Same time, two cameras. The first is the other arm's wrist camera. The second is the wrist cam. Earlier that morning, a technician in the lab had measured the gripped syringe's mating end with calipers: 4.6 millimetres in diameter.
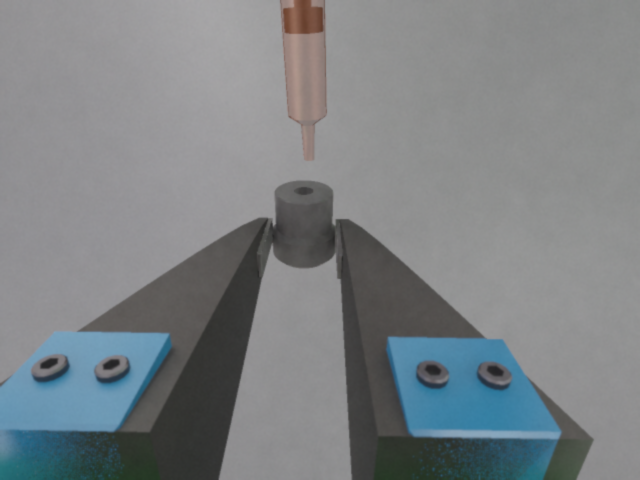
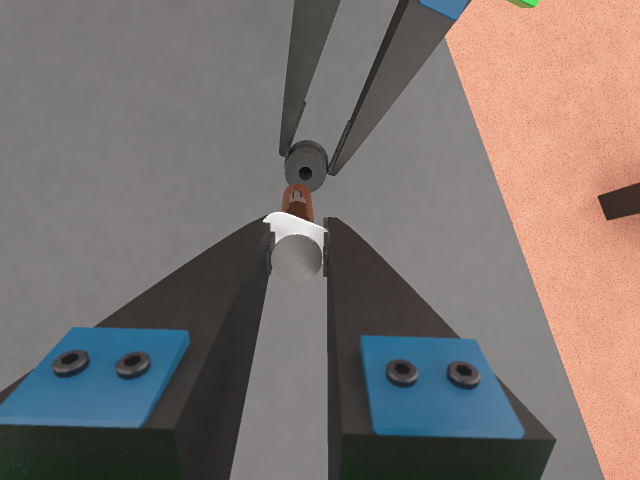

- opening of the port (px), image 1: (304, 190)
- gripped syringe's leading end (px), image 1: (309, 159)
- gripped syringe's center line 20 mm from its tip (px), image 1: (306, 99)
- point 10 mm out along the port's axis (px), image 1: (303, 163)
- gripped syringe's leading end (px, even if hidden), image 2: (297, 187)
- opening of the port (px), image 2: (305, 173)
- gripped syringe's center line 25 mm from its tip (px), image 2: (297, 203)
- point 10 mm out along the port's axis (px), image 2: (304, 179)
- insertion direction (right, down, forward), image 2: [0.01, -0.43, 0.90]
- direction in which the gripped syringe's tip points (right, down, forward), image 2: [-0.05, -0.39, 0.92]
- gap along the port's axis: 9.7 mm
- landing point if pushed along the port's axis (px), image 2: (298, 182)
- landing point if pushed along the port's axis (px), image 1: (309, 185)
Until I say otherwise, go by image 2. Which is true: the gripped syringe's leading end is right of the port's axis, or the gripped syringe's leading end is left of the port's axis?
left
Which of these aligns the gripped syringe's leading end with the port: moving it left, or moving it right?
right
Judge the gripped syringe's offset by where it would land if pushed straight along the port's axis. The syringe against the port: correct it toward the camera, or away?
toward the camera
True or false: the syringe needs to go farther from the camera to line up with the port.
False
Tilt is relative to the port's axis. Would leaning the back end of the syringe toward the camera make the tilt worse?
Yes
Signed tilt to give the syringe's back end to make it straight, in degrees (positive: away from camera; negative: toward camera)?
+3°
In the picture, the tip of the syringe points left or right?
left
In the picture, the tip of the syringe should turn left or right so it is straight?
right
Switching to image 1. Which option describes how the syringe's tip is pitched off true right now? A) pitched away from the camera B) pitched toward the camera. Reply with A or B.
A
